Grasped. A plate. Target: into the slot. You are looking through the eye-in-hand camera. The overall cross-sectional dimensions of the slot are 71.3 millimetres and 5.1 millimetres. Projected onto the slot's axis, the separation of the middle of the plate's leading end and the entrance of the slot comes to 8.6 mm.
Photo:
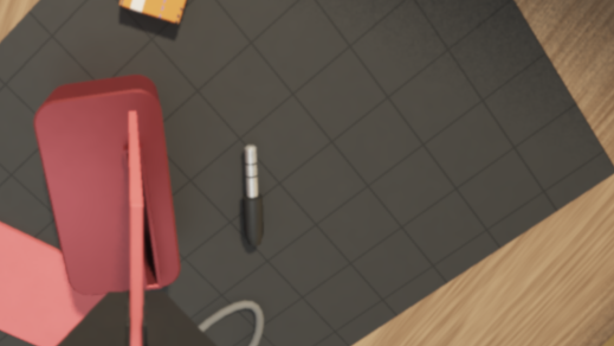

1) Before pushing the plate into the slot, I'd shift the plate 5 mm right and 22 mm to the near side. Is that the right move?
No. That move goes the wrong way. Turn the plate 8 degrees counterclockwise, as seen from its back end. Shift the plate 5 mm right and 22 mm to the far side. Then push it straight in.
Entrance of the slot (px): (143, 223)
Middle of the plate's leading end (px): (132, 186)
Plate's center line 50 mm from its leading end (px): (134, 241)
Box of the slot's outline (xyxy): [127, 152, 157, 286]
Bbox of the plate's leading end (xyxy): [128, 110, 136, 254]
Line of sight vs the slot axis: 26 degrees
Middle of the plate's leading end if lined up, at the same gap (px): (143, 231)
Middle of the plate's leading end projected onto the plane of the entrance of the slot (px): (132, 180)
